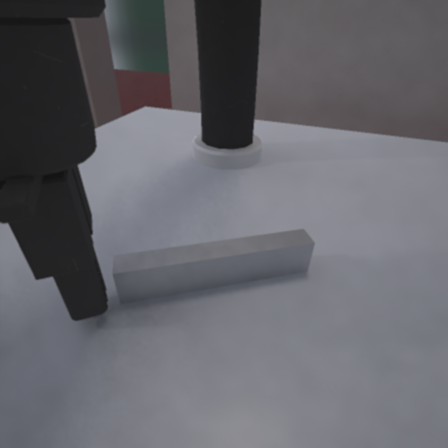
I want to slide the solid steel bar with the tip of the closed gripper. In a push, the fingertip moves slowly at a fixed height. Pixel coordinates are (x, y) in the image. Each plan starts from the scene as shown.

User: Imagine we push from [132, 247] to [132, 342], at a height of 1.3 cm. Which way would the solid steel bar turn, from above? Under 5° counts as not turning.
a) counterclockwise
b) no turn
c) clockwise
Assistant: a

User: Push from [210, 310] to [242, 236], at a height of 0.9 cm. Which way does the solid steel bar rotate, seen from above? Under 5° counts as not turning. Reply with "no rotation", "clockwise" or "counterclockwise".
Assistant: counterclockwise

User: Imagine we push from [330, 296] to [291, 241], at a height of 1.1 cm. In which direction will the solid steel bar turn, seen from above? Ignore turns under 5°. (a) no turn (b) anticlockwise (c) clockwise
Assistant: b

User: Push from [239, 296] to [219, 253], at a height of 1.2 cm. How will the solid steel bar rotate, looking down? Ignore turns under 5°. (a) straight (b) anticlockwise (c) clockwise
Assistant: b

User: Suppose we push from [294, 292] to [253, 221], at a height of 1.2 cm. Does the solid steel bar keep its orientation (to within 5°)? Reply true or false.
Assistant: false

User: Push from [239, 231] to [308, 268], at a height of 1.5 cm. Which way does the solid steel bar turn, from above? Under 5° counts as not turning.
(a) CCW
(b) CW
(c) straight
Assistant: b

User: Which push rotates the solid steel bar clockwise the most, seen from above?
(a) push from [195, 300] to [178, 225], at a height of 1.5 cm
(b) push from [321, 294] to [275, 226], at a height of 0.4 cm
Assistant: (a)
